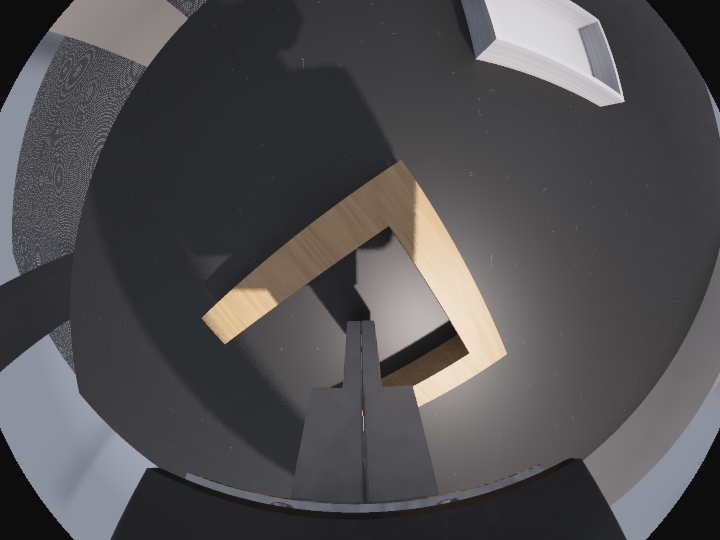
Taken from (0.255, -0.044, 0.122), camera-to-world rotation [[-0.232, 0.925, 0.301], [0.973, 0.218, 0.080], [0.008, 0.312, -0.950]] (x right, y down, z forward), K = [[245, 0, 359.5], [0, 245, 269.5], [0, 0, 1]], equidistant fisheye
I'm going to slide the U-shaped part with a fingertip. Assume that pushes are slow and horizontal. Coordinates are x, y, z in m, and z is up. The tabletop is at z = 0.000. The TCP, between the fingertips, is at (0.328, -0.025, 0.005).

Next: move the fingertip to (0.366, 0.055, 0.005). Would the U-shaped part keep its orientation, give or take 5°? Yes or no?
No

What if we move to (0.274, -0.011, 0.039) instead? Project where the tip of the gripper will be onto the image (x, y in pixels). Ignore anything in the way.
(434, 267)

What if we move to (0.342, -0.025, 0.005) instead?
(355, 352)

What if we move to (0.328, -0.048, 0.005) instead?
(321, 324)
